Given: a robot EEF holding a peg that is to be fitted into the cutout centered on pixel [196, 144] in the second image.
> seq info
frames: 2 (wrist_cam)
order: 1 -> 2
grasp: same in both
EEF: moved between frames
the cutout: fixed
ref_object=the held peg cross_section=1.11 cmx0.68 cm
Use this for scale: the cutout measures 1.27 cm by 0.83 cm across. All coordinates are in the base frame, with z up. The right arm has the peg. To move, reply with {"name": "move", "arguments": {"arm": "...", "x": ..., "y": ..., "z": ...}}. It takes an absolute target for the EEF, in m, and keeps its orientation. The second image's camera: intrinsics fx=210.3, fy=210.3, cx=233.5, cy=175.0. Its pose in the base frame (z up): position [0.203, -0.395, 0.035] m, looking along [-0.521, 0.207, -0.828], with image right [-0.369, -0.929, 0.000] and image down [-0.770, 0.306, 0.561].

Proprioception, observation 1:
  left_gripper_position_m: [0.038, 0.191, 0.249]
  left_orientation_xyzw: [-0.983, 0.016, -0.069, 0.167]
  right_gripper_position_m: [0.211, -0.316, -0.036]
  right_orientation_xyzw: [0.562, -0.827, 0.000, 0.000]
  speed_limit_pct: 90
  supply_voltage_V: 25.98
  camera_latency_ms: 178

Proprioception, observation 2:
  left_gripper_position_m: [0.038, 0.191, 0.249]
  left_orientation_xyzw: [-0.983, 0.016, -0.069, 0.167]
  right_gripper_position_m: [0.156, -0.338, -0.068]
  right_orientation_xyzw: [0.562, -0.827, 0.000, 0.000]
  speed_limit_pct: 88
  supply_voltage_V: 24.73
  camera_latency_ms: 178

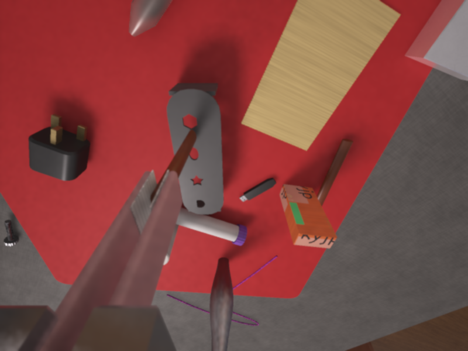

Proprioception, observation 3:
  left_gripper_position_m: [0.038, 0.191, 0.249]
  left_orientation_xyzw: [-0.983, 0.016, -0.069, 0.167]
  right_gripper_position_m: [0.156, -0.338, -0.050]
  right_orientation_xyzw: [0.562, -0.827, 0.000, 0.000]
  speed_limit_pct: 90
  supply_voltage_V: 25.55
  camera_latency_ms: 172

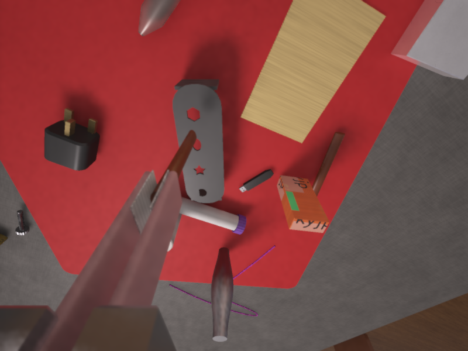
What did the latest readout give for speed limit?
90%
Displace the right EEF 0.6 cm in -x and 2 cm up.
{"name": "move", "arguments": {"arm": "right", "x": 0.150, "y": -0.338, "z": -0.030}}
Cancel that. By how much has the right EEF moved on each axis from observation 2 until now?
[0.000, 0.000, 0.018]
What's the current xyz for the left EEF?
[0.038, 0.191, 0.249]
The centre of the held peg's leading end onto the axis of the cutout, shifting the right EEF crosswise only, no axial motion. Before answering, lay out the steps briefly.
Now at [0.156, -0.338, -0.050]
Move by [-0.016, 0.007, 0.000]
x: 0.156 - 0.016 = 0.140
y: -0.338 + 0.007 = -0.331
z: -0.050 + 0.000 = -0.050
So: {"name": "move", "arguments": {"arm": "right", "x": 0.140, "y": -0.331, "z": -0.050}}
